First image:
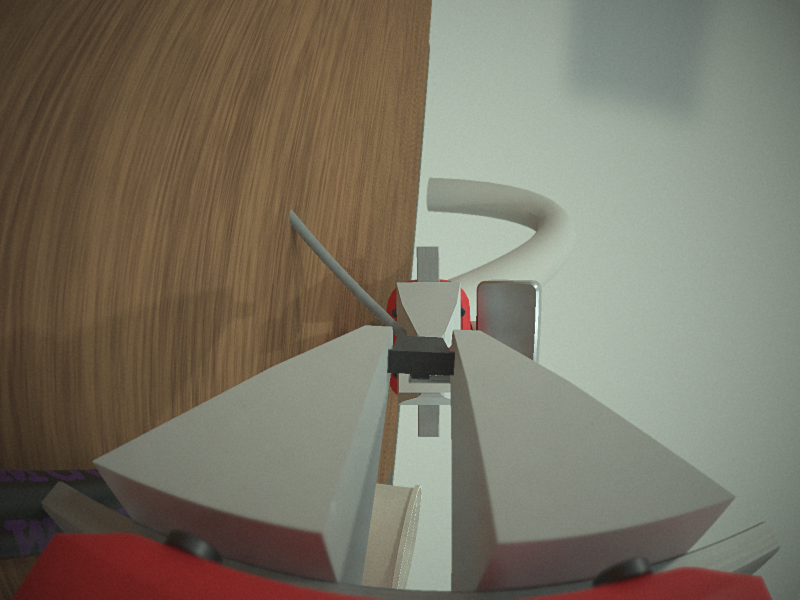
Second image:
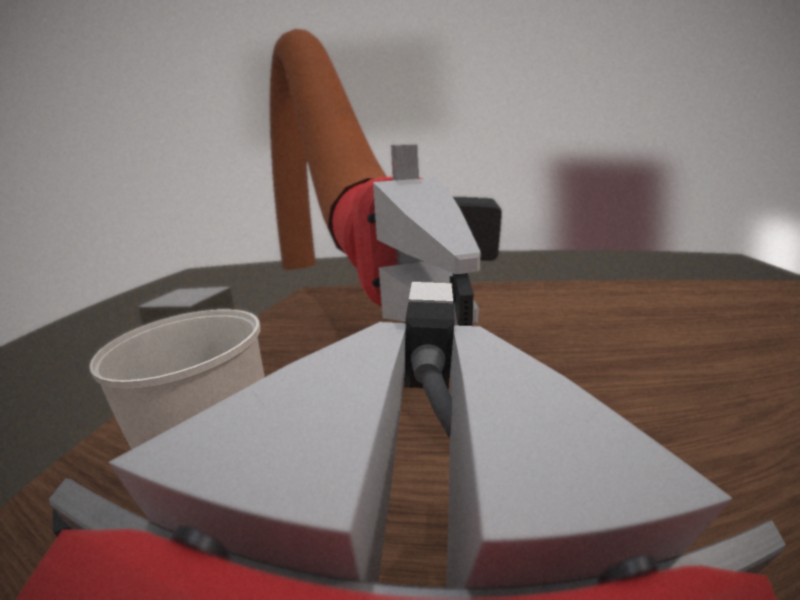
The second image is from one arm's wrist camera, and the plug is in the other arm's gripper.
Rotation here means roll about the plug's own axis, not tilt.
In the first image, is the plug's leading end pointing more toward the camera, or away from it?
Away
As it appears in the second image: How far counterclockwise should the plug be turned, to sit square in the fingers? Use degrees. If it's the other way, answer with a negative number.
0
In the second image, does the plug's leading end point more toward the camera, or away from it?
Toward
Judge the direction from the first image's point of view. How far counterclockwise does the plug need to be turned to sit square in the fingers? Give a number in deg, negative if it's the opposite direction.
0
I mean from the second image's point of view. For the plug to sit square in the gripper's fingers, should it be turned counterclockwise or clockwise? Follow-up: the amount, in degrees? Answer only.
0°
